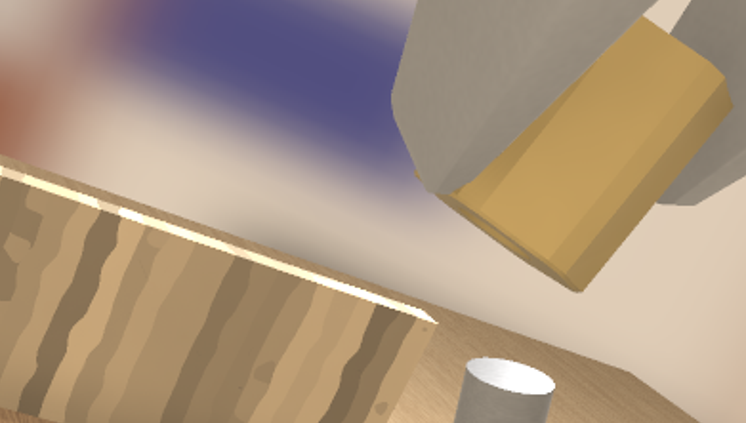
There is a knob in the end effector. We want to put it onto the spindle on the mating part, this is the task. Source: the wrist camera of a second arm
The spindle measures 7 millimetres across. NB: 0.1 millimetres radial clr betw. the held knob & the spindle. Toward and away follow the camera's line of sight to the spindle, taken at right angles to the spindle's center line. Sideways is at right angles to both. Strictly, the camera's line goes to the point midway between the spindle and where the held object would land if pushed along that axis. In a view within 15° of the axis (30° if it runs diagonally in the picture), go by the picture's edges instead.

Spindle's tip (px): (510, 375)
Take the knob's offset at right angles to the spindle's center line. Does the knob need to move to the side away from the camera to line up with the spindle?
No
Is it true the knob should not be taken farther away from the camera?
Yes
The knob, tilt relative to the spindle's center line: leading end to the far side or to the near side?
Near side
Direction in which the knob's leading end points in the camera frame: [-0.60, 0.80, 0.11]
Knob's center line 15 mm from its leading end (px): (612, 85)
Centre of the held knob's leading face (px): (493, 233)
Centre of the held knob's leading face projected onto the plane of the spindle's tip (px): (465, 359)
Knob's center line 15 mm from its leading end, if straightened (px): (534, 51)
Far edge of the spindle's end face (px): (512, 361)
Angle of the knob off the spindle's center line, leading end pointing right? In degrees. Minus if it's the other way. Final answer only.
-25
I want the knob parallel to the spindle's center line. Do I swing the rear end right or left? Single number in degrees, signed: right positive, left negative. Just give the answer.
-25
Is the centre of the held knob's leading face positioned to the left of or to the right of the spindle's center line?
Left
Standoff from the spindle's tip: 11 mm
